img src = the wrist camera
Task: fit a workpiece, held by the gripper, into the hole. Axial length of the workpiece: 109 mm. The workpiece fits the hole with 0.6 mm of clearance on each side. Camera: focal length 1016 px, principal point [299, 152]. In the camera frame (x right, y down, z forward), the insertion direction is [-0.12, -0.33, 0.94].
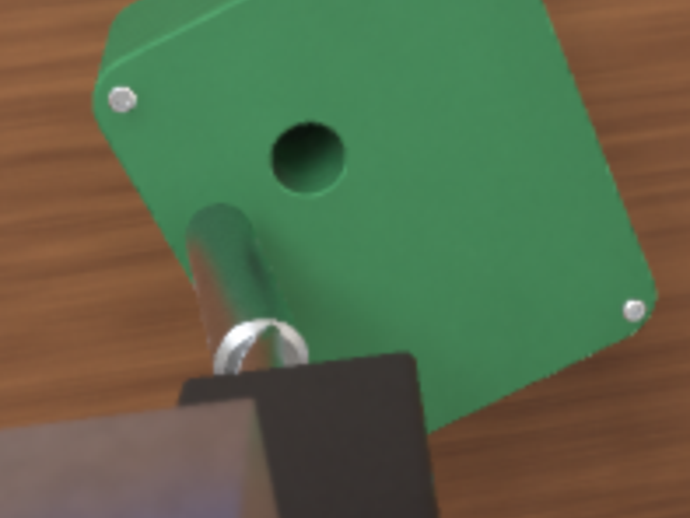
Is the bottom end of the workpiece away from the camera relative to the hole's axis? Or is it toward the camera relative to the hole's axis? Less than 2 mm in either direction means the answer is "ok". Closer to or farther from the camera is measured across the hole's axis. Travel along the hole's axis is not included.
Away
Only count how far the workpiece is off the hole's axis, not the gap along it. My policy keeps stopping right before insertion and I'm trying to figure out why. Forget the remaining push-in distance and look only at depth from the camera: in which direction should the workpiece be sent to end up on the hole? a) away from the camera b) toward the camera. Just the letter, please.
b
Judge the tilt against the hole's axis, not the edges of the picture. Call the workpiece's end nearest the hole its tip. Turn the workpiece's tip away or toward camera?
toward
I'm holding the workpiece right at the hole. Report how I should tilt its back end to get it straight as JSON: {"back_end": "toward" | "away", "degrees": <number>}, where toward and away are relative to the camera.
{"back_end": "away", "degrees": 5}
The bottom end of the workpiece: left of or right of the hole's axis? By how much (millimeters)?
Left, 16.7 mm
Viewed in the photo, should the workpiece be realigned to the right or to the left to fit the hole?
Right
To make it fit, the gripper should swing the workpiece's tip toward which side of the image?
Right
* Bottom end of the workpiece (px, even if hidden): [218, 234]
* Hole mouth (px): [308, 160]
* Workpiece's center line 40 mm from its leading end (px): [252, 336]
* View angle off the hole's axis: 21 degrees
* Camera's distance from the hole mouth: 16.2 cm
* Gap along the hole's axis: 2.7 mm
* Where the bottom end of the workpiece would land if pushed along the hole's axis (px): [217, 227]
